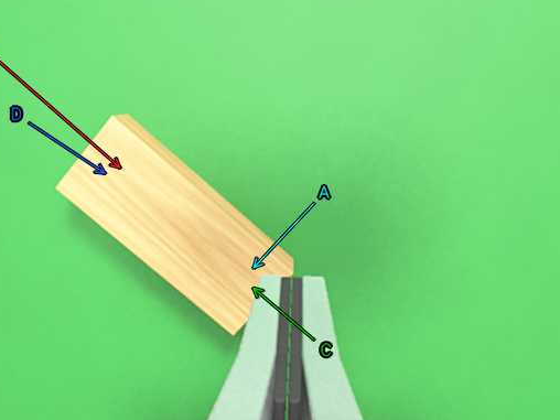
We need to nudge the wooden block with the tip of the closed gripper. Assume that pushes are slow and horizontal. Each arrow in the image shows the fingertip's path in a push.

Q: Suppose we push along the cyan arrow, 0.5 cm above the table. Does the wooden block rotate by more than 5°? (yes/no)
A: yes
